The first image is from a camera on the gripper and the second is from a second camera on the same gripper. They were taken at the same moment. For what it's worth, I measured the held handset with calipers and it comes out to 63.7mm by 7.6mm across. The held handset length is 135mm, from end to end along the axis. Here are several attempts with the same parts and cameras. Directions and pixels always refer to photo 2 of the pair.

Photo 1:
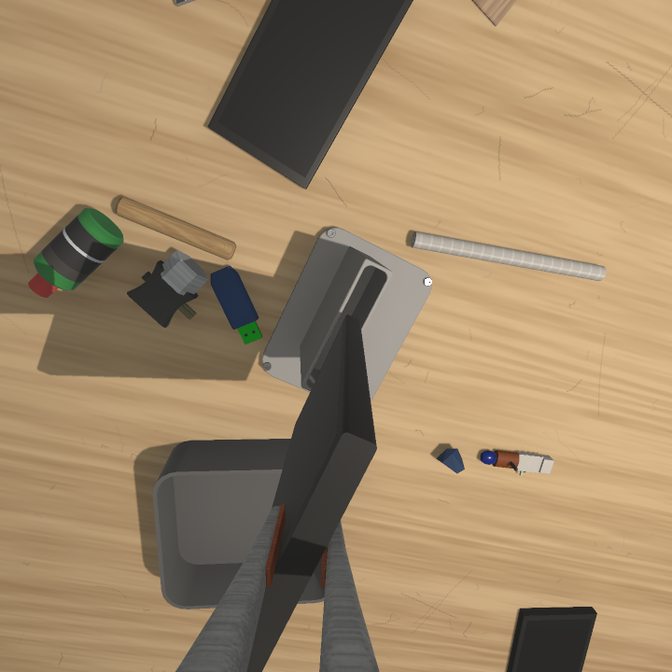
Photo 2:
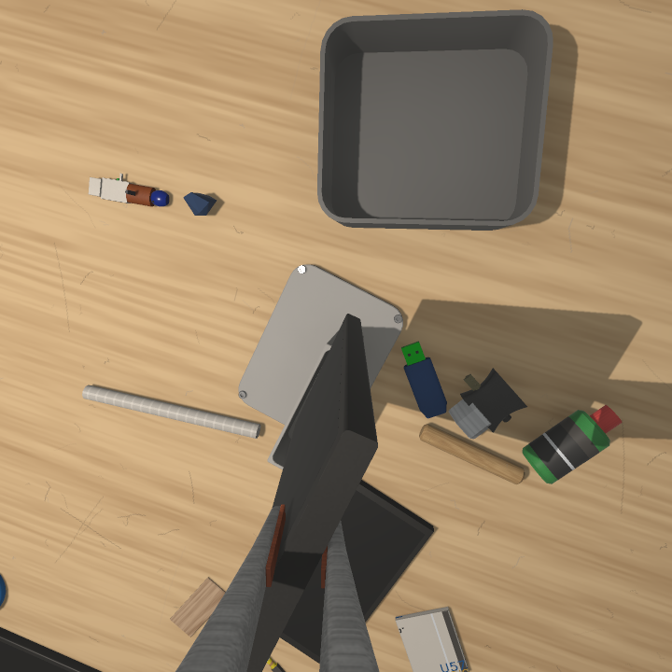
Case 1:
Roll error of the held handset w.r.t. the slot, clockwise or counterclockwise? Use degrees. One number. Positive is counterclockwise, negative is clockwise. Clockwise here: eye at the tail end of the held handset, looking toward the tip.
2
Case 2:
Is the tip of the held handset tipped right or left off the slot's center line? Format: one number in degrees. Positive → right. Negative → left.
-6
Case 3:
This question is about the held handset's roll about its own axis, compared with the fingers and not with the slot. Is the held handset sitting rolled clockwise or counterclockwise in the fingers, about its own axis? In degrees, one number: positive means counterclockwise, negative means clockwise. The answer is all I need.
-24
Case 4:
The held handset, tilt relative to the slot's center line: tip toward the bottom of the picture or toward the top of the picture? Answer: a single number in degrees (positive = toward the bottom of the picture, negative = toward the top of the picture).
-3

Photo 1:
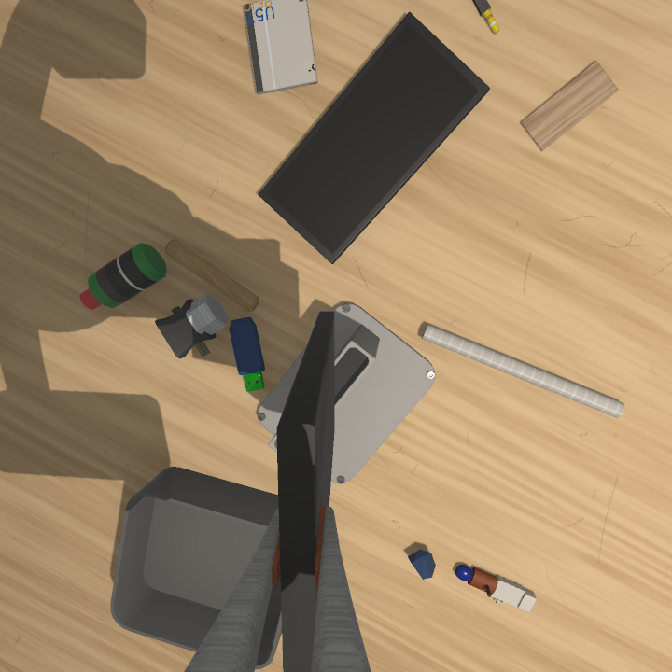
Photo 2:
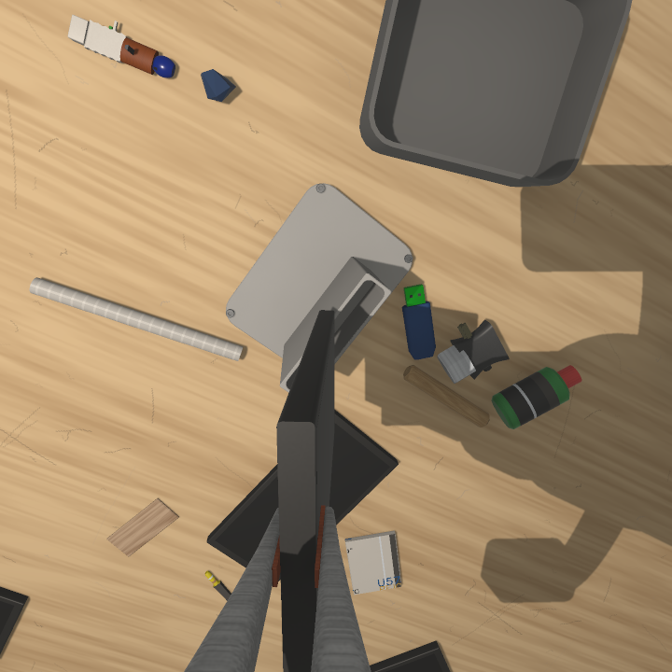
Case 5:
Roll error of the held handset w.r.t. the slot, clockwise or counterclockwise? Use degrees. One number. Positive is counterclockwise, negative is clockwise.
37
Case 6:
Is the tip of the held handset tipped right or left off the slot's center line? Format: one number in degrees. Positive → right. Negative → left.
5
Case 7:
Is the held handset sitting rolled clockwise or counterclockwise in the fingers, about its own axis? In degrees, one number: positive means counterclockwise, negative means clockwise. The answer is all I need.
0
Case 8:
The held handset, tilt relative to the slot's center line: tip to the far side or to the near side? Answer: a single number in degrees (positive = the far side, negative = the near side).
5
